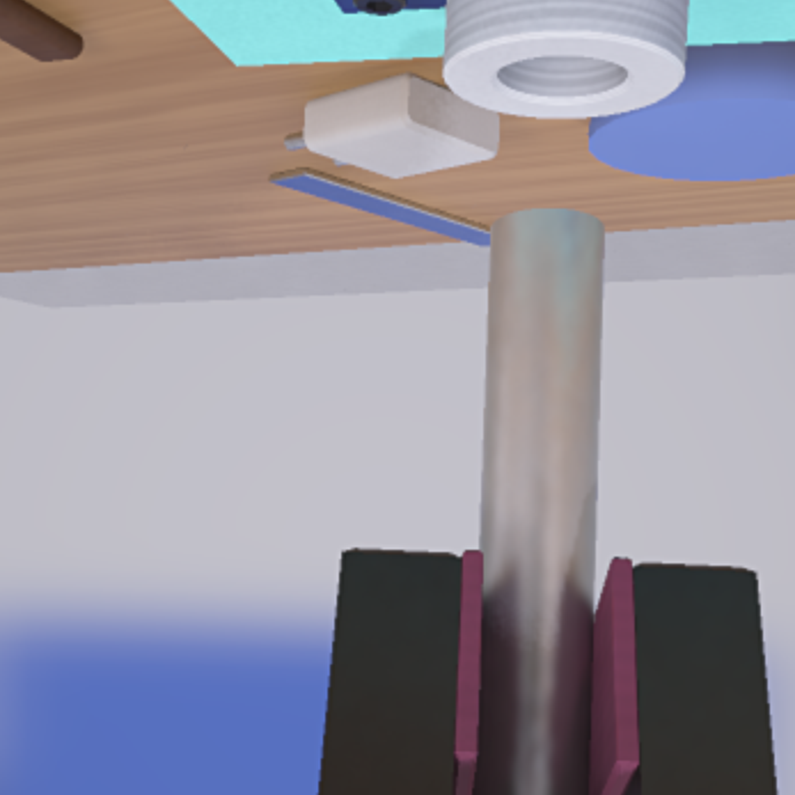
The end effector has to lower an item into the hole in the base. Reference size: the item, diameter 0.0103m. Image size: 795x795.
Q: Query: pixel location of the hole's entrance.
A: (561, 81)
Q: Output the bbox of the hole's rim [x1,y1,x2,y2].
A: [496, 58, 627, 103]
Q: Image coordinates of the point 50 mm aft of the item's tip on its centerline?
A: (529, 786)
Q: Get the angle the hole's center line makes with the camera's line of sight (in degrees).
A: 71 degrees
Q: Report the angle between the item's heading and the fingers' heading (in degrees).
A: 24 degrees
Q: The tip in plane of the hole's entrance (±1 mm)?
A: no
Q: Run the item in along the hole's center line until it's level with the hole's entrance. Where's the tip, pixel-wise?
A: (554, 92)
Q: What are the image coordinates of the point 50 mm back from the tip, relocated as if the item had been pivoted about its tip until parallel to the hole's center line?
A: (517, 772)
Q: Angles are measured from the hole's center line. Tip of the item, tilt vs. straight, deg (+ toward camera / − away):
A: -8°
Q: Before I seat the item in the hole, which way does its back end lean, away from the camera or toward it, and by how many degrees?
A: Toward the camera, by 8 degrees.
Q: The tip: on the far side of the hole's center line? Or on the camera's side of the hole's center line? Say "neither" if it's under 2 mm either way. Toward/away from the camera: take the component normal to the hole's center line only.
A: far side
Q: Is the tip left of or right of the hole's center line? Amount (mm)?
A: left, 0.6 mm
